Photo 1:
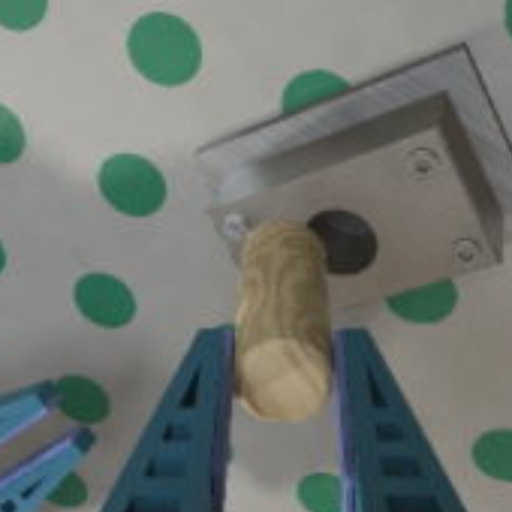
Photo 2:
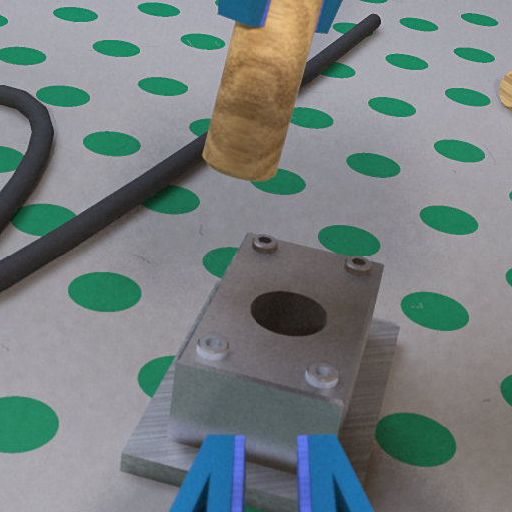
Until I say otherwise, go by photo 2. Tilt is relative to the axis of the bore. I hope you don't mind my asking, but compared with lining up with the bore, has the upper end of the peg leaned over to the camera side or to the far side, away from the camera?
Far side
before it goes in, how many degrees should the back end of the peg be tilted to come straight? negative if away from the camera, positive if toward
+12°
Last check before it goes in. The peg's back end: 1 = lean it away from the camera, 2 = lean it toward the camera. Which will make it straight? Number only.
2
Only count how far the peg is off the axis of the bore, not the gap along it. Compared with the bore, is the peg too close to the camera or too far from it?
Too far
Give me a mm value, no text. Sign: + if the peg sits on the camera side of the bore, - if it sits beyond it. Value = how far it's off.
-4
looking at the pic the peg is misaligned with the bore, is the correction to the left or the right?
to the right
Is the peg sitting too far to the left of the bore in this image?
Yes
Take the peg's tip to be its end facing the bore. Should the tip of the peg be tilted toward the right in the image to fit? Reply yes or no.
yes
